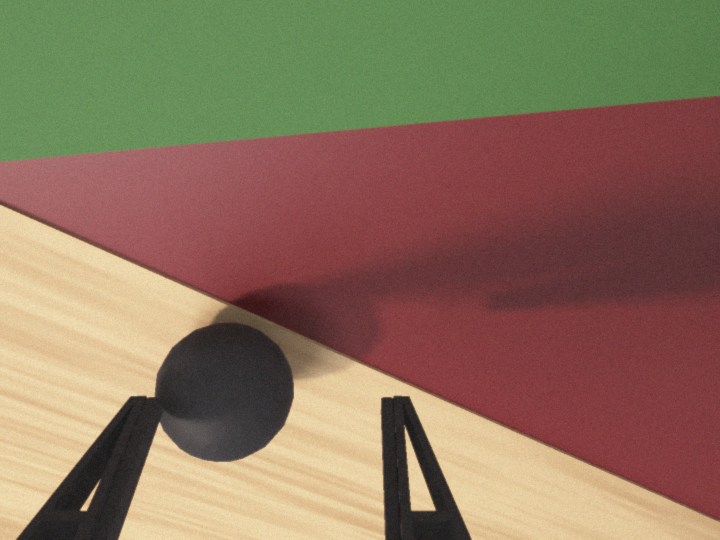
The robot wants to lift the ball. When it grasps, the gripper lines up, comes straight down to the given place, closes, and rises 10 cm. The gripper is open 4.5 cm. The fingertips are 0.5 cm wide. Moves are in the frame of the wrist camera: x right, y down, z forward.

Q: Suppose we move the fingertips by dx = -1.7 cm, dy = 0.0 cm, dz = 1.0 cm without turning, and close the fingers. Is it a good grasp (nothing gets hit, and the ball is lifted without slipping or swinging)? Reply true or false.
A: true

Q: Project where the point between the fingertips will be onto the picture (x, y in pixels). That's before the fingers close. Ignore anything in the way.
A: (202, 391)

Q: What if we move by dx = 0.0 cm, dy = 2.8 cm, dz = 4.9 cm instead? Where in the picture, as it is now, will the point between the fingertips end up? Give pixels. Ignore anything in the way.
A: (297, 459)
